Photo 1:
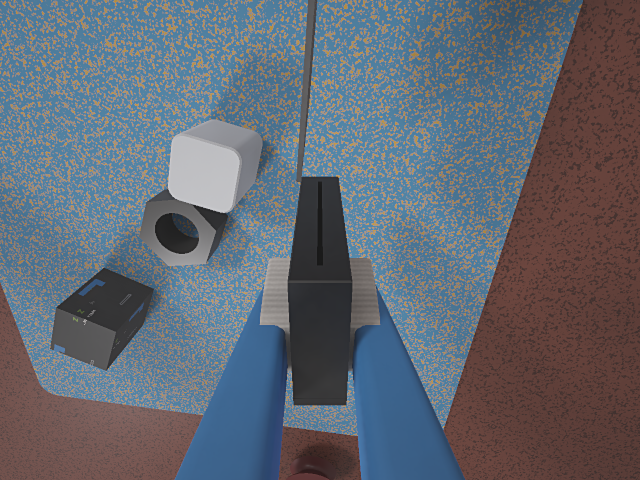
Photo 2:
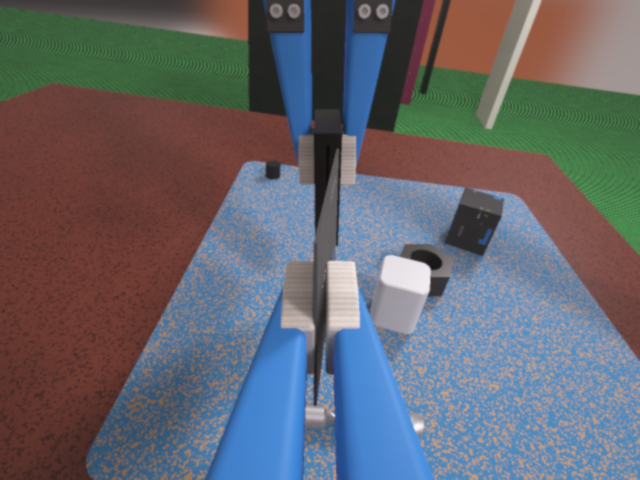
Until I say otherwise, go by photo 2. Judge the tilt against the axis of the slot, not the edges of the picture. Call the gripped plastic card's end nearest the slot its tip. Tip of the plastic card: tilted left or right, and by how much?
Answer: Right by 5°
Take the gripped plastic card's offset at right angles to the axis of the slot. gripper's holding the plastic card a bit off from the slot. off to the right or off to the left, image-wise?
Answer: to the right
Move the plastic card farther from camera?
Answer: Yes
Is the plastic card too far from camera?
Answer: No
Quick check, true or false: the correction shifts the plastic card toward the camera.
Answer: False
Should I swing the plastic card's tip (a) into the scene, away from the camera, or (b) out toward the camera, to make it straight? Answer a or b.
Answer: b
